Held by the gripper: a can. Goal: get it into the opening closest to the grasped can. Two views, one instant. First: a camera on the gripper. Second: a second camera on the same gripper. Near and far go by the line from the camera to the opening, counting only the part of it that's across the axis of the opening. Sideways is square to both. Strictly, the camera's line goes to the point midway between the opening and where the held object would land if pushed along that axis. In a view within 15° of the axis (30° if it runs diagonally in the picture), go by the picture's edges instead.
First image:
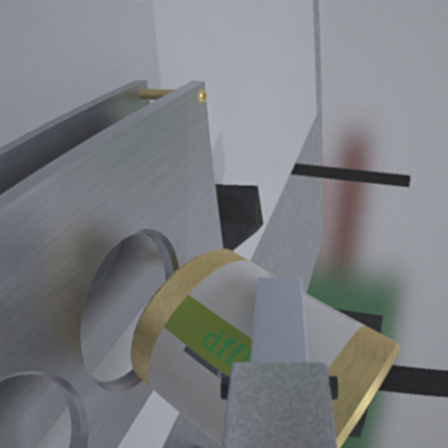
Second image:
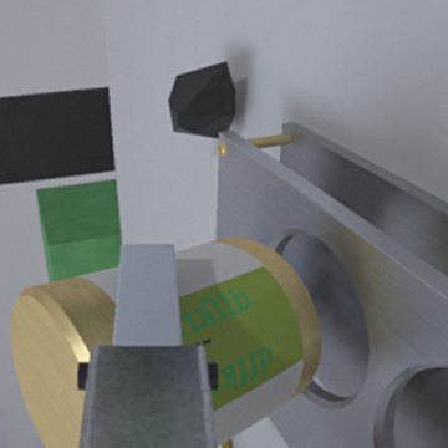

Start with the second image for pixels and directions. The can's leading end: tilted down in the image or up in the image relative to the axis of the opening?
Up

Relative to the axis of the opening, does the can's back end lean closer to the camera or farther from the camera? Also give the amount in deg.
Closer, 19 degrees

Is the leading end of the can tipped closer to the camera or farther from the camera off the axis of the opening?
Farther

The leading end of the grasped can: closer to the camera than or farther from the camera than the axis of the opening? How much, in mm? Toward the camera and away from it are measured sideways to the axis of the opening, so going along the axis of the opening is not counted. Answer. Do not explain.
Farther, 4 mm
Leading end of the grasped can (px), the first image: (188, 315)
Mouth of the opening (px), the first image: (138, 312)
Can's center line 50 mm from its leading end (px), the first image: (299, 391)
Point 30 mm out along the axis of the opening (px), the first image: (208, 334)
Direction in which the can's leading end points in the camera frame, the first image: [-0.81, -0.35, 0.46]
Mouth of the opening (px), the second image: (306, 321)
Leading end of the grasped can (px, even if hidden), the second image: (250, 321)
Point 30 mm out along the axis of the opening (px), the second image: (226, 347)
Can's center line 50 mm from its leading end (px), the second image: (123, 375)
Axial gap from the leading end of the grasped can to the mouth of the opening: 18 mm
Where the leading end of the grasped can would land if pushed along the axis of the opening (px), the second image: (297, 306)
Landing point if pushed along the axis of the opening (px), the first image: (148, 303)
